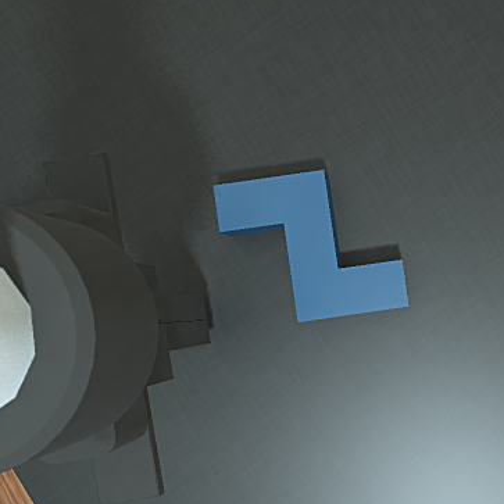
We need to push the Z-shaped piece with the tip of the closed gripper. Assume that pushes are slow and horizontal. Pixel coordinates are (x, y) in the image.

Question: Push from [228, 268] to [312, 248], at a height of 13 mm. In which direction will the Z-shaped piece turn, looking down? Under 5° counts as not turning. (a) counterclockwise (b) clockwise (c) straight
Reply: c
